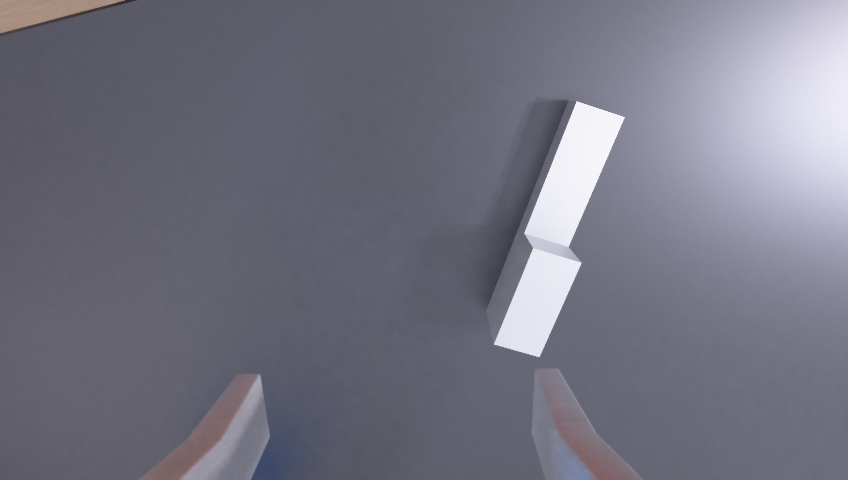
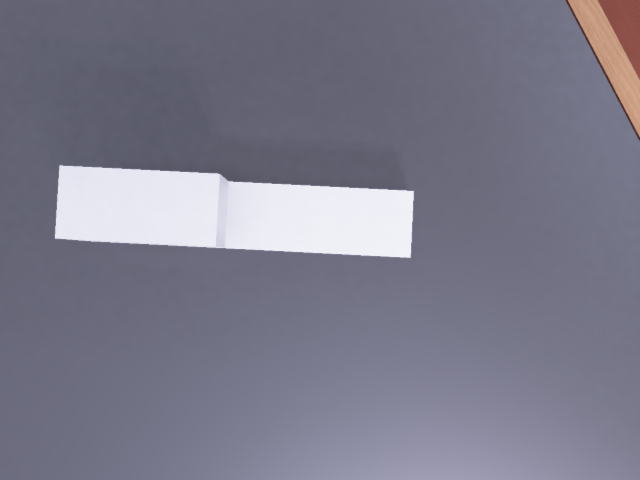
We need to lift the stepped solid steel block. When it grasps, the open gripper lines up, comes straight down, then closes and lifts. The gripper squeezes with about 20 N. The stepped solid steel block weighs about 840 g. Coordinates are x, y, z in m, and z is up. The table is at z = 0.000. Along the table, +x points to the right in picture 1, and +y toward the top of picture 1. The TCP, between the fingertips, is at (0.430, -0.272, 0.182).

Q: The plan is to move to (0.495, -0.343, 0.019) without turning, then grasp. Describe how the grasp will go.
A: It swings in the fingers, since they grip too far from its center of mass.
